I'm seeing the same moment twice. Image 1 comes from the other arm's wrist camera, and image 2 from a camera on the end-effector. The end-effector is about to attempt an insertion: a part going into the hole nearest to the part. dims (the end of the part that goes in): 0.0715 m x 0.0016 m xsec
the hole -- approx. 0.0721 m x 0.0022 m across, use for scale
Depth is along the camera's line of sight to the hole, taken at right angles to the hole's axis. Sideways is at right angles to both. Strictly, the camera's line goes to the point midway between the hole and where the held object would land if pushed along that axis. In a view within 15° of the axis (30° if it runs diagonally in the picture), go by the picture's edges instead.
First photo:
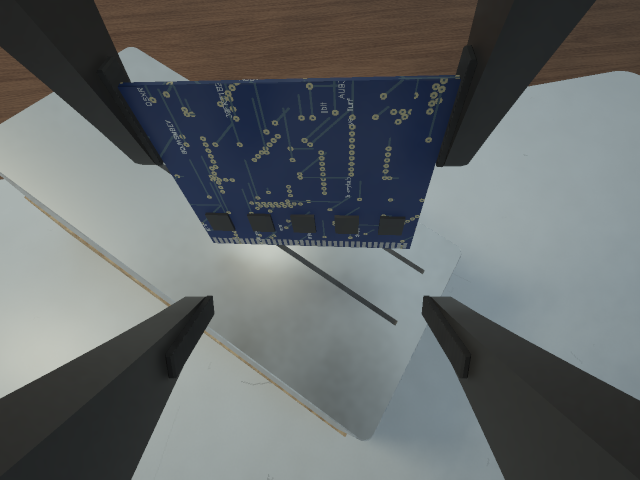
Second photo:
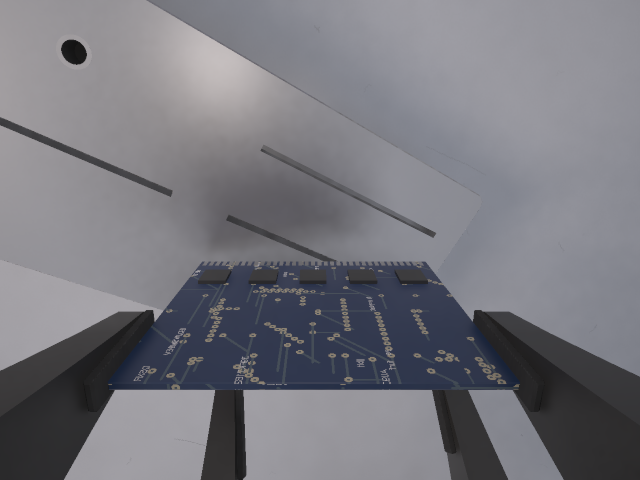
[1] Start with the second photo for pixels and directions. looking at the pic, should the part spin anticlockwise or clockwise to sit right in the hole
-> clockwise
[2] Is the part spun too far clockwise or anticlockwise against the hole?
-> anticlockwise
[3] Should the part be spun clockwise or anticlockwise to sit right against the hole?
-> clockwise
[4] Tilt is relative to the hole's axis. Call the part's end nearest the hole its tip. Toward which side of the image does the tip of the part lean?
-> Right
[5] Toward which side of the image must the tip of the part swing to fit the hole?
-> Left
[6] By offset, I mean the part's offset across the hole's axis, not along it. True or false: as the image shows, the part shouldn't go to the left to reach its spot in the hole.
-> True
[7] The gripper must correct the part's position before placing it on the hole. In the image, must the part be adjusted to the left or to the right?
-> To the right
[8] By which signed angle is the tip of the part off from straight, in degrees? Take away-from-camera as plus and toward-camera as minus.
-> +12°
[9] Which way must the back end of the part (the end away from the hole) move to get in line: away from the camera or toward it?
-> Away from the camera
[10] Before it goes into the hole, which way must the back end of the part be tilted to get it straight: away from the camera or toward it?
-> The back end must be tilted 12° away from the camera.
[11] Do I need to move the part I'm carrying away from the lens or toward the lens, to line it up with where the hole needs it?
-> I need to move it away from the lens.
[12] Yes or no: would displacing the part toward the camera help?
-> No
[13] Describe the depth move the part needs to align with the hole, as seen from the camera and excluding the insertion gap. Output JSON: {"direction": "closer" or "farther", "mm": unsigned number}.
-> {"direction": "farther", "mm": 6.5}
